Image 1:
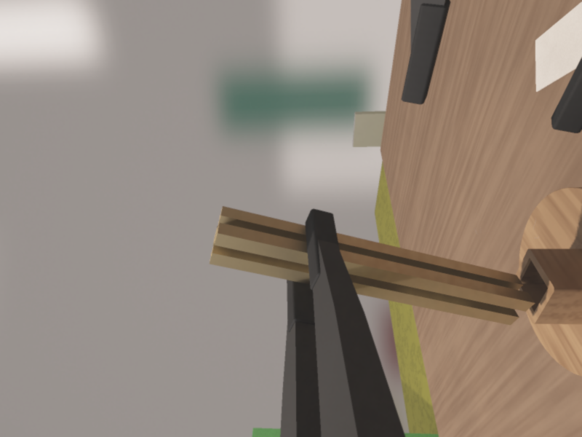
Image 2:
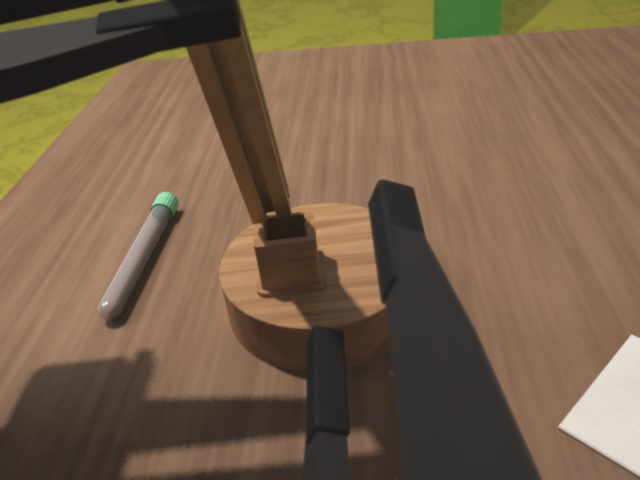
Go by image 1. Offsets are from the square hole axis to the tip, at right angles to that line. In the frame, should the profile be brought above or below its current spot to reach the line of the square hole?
Above
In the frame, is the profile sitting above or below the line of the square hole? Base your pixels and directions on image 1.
Below
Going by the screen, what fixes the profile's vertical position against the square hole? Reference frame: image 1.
Bring it higher
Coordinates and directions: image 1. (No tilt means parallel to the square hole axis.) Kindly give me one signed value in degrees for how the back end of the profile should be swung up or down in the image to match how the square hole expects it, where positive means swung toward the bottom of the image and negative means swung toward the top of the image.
+10°
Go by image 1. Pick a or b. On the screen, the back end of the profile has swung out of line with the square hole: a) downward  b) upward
b
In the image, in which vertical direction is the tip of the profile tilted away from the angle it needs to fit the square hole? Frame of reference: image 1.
Down
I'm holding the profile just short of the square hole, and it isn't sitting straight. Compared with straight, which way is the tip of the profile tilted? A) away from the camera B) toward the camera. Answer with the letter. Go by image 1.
A
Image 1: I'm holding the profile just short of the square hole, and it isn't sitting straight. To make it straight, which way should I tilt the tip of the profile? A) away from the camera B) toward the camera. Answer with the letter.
B
